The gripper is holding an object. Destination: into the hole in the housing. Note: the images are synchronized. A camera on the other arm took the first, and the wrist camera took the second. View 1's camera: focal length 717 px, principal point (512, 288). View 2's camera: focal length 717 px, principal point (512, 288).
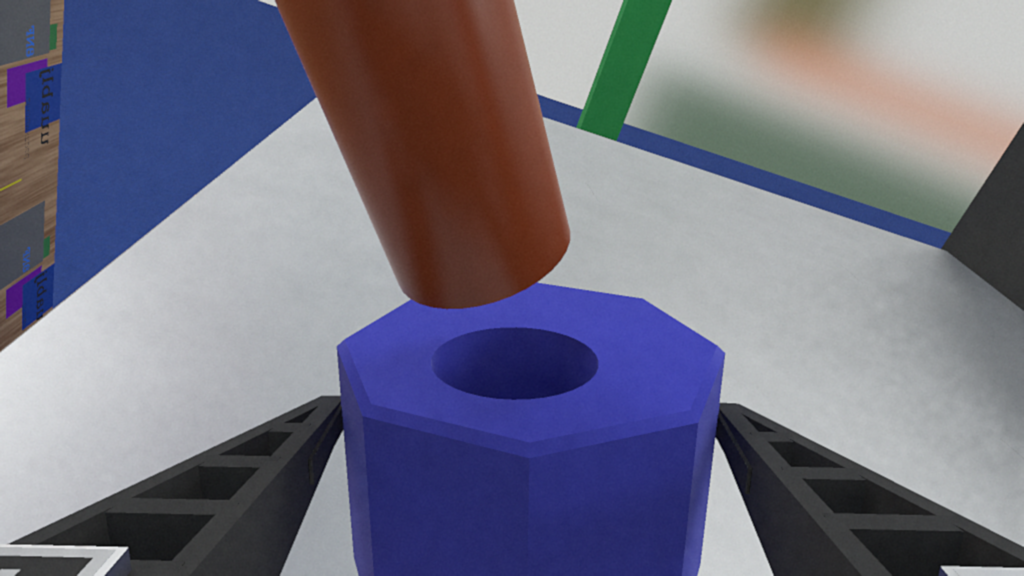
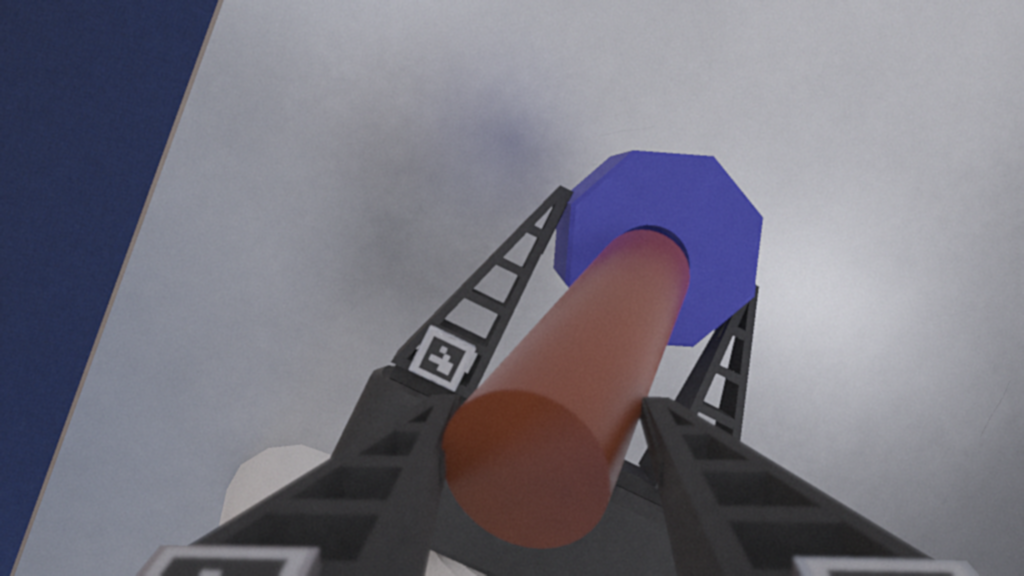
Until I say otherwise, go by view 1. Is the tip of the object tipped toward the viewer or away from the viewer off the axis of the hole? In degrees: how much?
Away, 17 degrees
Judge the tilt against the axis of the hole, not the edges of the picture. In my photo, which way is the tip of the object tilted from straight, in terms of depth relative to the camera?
Away from the camera
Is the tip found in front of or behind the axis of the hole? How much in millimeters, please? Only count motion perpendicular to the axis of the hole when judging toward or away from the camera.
In front, 2.6 mm
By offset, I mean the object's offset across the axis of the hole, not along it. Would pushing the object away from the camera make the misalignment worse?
No
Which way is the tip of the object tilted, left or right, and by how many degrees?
Right, 15 degrees
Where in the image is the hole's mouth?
(514, 359)
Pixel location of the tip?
(482, 250)
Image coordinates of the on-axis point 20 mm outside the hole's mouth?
(515, 245)
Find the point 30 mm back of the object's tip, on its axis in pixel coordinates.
(421, 67)
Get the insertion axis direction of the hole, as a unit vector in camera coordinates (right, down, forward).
[-0.01, 0.94, 0.34]
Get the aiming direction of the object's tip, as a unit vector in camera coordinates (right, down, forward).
[0.25, 0.77, 0.58]
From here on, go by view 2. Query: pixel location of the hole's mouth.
(647, 267)
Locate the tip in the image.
(642, 275)
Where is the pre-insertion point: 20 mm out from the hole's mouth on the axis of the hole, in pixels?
(661, 274)
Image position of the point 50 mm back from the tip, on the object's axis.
(609, 329)
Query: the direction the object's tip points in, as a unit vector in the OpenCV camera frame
[0.33, -0.28, 0.90]
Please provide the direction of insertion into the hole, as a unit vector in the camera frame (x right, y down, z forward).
[-0.03, -0.14, 0.99]
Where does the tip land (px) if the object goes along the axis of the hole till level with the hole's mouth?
(630, 267)
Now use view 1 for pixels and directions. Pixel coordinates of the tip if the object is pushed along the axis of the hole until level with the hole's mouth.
(483, 366)
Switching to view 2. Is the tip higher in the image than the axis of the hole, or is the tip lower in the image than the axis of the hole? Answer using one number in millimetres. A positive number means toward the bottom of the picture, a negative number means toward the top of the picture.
0.2
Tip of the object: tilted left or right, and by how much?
Right by 21°
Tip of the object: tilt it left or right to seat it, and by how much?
Left by 21°
